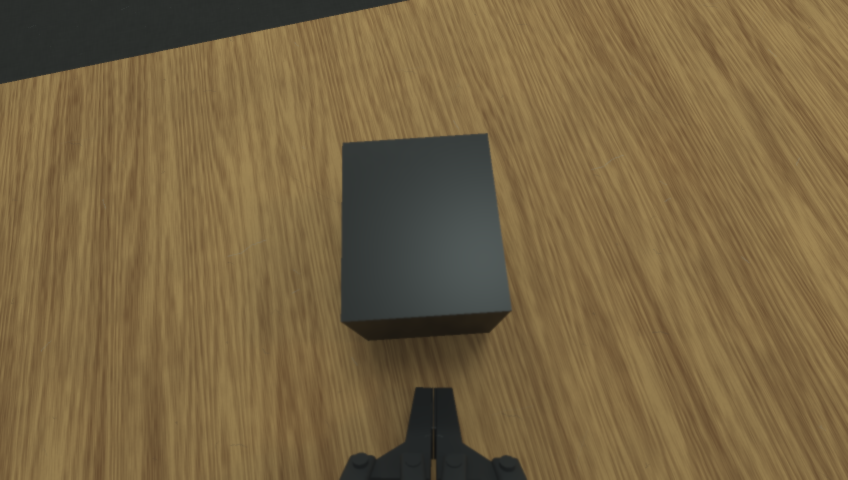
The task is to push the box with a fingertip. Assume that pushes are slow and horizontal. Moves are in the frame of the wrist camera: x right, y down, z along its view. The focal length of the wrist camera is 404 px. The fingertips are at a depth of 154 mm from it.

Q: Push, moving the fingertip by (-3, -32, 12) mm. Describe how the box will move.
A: It slides along with almost no turn.
